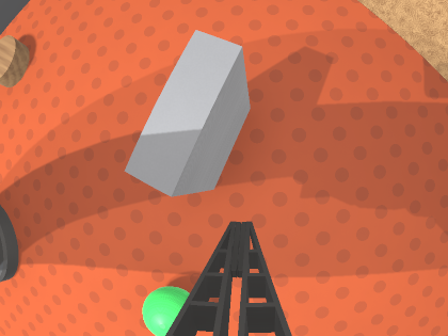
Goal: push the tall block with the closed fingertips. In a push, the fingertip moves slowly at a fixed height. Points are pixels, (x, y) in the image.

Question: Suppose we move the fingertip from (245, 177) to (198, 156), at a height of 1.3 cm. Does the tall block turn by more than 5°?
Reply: Yes.

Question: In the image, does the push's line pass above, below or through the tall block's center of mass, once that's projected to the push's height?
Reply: Below it

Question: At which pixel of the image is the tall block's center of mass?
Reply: (205, 130)
